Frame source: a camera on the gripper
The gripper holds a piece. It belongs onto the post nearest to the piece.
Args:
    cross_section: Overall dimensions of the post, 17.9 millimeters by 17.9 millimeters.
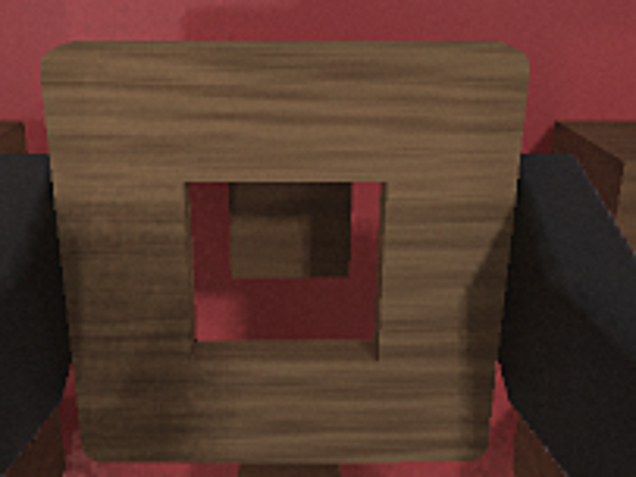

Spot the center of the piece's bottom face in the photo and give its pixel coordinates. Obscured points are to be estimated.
(284, 258)
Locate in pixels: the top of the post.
(290, 221)
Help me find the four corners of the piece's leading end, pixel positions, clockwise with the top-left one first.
(52, 40), (517, 40), (475, 436), (93, 437)
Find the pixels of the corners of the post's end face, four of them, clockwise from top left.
(228, 162), (353, 162), (349, 278), (231, 278)
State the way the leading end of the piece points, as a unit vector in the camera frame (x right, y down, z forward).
[0.00, -0.37, 0.93]
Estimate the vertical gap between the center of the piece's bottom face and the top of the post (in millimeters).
16.1 mm
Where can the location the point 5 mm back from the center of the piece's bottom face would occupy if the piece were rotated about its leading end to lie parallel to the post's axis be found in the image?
(284, 272)
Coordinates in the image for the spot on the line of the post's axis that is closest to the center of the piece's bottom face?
(291, 261)
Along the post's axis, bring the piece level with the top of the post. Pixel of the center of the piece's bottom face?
(285, 219)
